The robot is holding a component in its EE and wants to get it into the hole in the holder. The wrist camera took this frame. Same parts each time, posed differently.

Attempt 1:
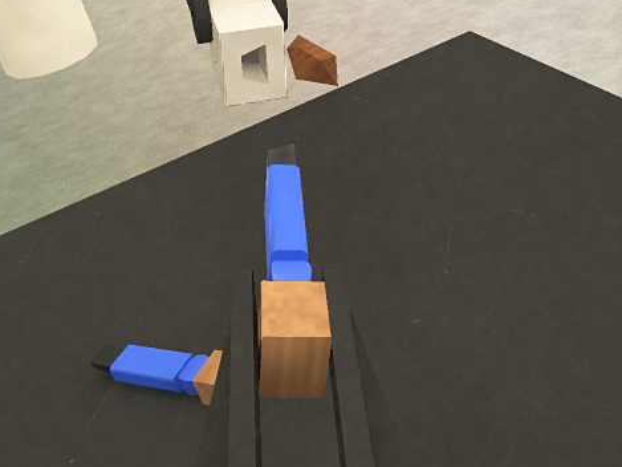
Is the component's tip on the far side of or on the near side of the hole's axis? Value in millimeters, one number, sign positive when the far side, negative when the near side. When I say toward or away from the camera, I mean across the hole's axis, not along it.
10.8
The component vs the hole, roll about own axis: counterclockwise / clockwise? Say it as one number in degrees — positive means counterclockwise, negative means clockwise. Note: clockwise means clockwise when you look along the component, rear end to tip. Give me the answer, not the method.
-7
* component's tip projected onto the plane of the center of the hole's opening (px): [256, 104]
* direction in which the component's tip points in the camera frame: [-0.09, -0.62, 0.78]
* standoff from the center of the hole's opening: 29.0 mm

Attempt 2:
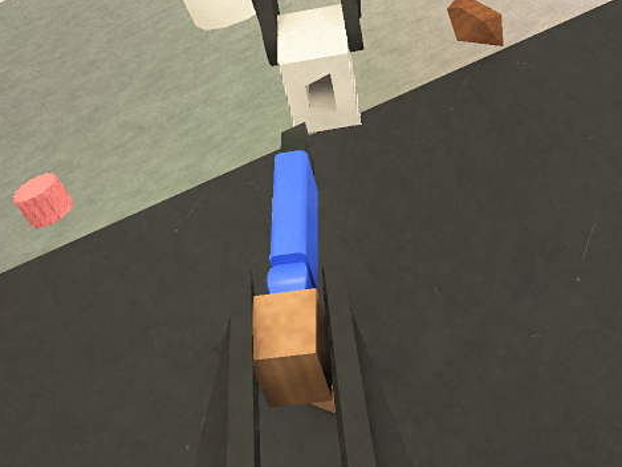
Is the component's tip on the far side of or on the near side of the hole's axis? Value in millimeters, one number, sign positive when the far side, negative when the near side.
4.7
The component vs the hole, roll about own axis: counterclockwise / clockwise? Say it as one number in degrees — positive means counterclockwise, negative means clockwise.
1
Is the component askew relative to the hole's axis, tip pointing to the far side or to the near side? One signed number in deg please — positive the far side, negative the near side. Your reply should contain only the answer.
-5
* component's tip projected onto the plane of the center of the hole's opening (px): [296, 112]
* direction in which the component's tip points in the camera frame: [-0.02, -0.73, 0.68]
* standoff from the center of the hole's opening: 11.4 mm

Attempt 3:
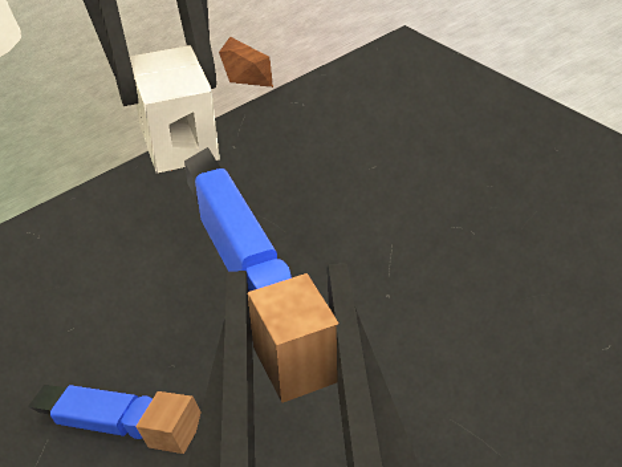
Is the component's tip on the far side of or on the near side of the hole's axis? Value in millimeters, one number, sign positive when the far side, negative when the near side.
-0.1
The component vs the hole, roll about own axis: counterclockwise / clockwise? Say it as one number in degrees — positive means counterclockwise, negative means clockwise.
0
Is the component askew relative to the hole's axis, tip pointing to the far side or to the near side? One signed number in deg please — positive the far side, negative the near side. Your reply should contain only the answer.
0
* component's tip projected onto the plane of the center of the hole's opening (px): [183, 133]
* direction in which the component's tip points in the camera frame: [-0.42, -0.58, 0.70]
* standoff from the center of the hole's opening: 15.7 mm

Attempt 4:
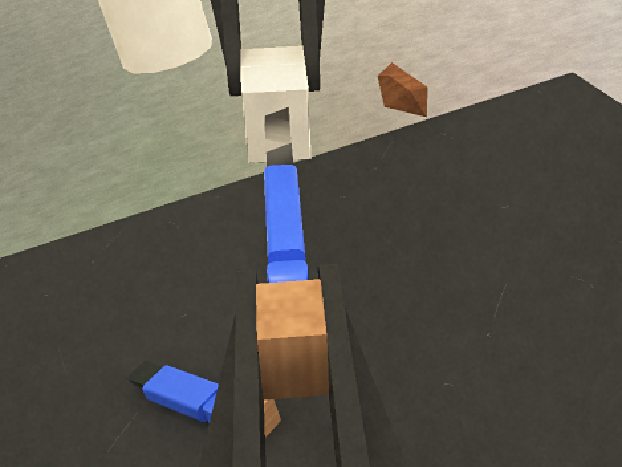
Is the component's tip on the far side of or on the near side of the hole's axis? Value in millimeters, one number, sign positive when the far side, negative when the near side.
0.0
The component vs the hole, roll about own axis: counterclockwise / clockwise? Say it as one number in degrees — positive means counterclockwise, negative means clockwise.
0
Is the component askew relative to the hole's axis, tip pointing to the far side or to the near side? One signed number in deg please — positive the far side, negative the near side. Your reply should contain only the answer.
0
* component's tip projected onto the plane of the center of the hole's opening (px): [277, 127]
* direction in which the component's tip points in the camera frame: [-0.09, -0.62, 0.78]
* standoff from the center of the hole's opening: 16.2 mm

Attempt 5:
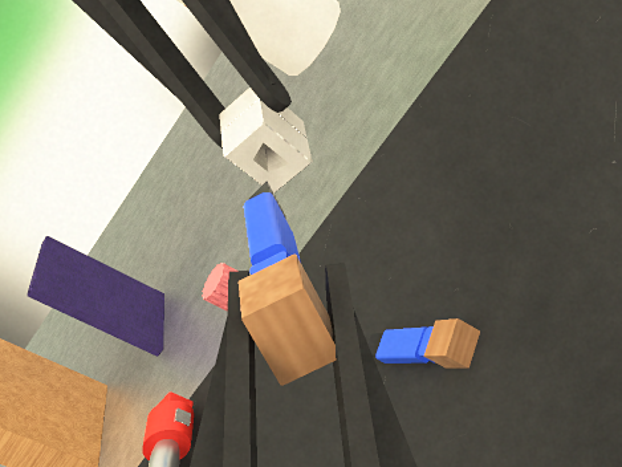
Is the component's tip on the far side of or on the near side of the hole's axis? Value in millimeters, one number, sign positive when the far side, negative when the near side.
-19.3
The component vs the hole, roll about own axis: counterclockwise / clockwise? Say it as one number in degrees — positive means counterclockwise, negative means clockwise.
-19
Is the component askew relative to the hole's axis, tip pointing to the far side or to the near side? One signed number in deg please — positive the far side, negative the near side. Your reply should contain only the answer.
18
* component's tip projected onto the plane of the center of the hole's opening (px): [251, 107]
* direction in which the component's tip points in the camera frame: [-0.14, -0.38, 0.91]
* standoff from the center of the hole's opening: 45.0 mm
